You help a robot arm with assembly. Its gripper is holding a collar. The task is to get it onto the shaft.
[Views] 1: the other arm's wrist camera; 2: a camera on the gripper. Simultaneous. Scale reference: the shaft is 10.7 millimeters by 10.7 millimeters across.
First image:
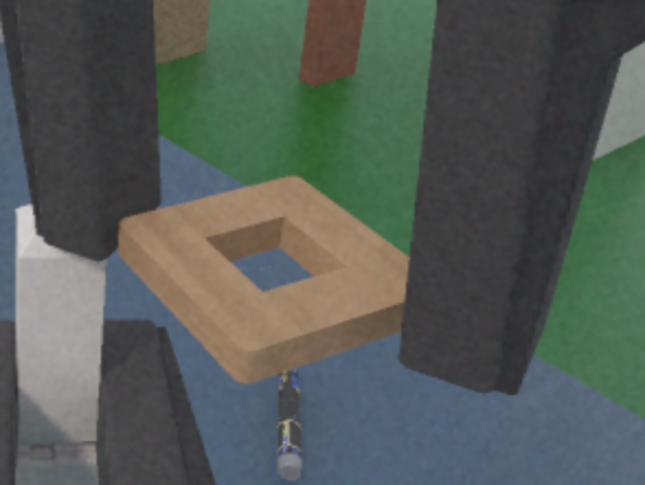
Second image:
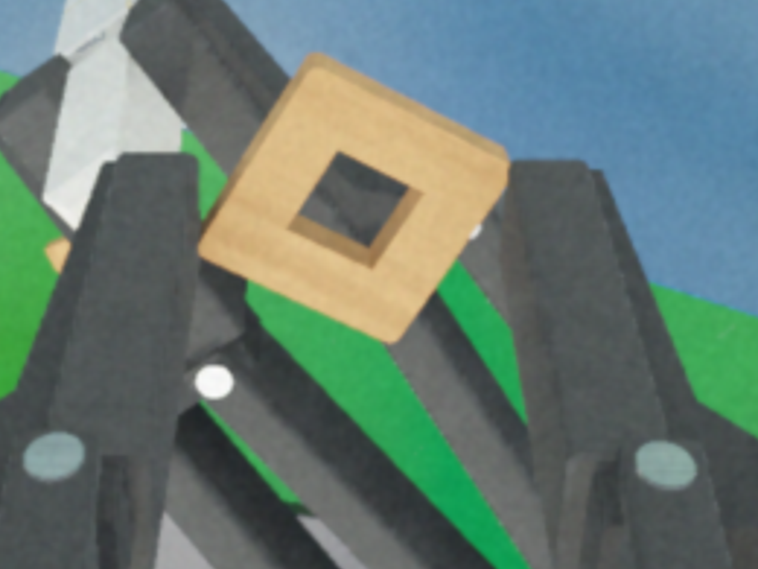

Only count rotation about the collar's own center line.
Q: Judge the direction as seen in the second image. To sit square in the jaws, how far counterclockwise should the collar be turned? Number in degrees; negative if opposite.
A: +29.4
